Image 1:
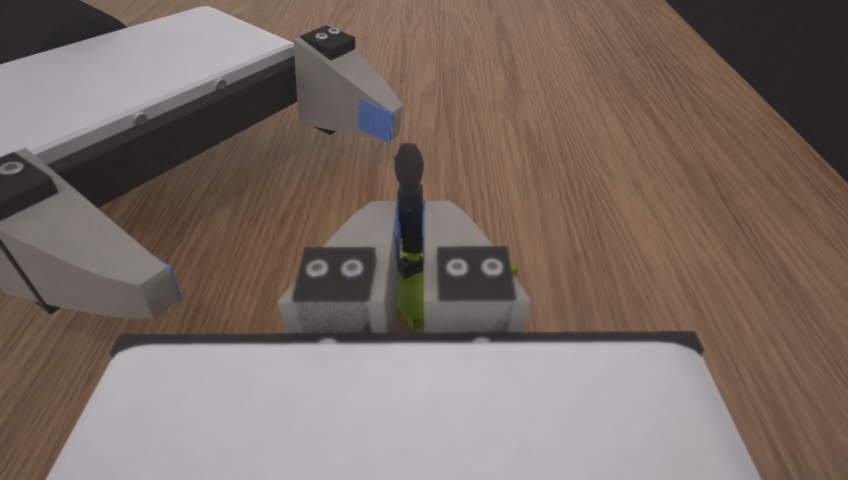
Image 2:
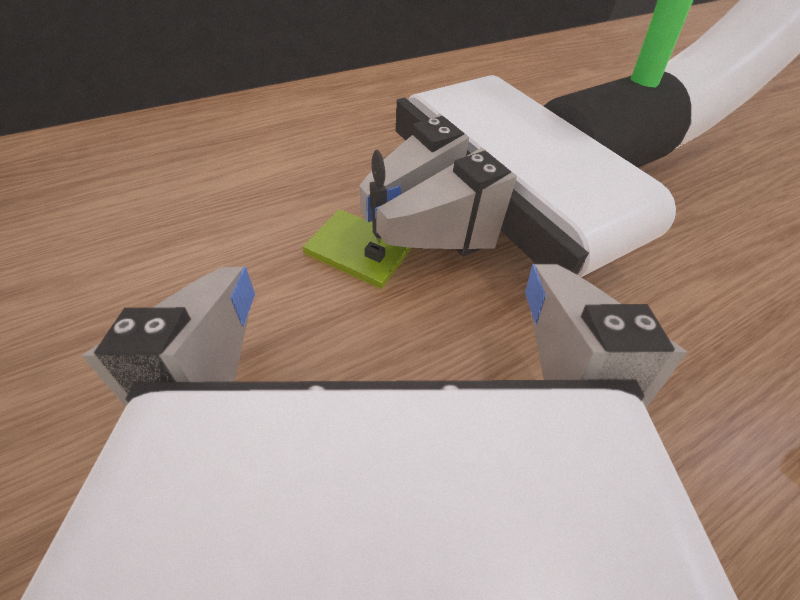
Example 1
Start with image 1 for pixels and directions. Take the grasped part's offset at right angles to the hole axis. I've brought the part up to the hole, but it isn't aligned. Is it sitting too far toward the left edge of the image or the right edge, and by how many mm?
The right edge, 1.0 mm
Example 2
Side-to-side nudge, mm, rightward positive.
-1.0 mm
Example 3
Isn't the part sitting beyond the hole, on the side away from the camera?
No
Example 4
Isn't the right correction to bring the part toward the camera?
No
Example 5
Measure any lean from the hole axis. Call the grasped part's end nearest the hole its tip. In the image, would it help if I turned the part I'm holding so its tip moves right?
Yes
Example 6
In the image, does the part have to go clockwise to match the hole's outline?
No.
